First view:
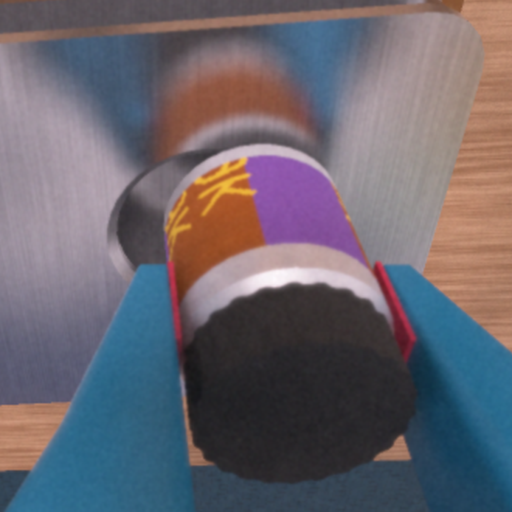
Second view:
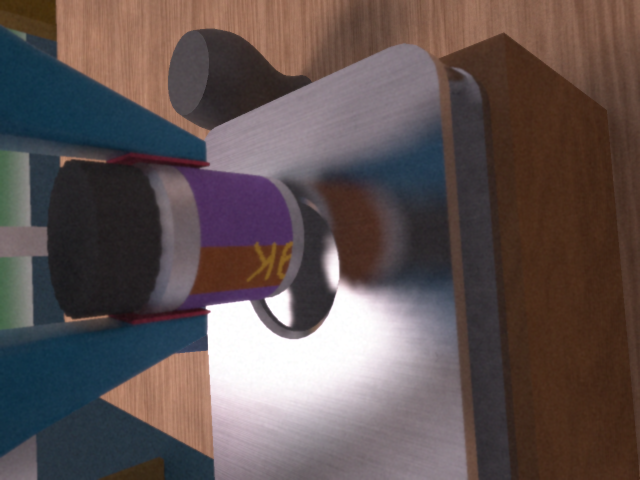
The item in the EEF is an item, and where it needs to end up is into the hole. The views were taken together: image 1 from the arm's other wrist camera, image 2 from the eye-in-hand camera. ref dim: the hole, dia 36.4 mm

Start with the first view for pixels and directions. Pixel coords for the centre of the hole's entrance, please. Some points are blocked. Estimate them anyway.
[204, 235]
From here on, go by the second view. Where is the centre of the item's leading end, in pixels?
[268, 237]
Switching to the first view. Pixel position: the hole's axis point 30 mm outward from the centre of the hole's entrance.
[222, 338]
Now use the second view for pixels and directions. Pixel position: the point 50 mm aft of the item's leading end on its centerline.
[76, 239]
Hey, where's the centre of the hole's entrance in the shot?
[285, 266]
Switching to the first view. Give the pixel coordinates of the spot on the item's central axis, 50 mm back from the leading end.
[299, 412]
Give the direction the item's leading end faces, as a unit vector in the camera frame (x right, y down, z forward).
[0.00, -0.67, 0.74]
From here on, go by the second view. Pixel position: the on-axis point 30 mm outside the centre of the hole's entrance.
[186, 273]
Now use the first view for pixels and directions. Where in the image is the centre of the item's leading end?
[248, 216]
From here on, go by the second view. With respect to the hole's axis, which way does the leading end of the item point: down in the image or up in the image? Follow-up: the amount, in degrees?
0 degrees
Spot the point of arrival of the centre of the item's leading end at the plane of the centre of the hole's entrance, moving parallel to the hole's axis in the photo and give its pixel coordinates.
[271, 237]
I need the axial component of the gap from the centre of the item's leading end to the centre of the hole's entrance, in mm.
1.3 mm
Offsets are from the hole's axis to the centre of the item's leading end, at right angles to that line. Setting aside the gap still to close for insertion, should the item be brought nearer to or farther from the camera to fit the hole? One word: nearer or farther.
nearer
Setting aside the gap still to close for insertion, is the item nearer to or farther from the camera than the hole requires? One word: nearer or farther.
farther
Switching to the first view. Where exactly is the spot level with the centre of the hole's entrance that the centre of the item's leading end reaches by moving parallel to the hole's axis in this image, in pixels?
[247, 212]
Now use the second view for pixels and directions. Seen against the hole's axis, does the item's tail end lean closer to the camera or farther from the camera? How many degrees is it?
0 degrees
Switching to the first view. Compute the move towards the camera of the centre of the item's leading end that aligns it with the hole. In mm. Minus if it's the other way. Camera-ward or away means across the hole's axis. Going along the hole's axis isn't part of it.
-3.4
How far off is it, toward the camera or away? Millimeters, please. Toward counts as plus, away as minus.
+3.4 mm
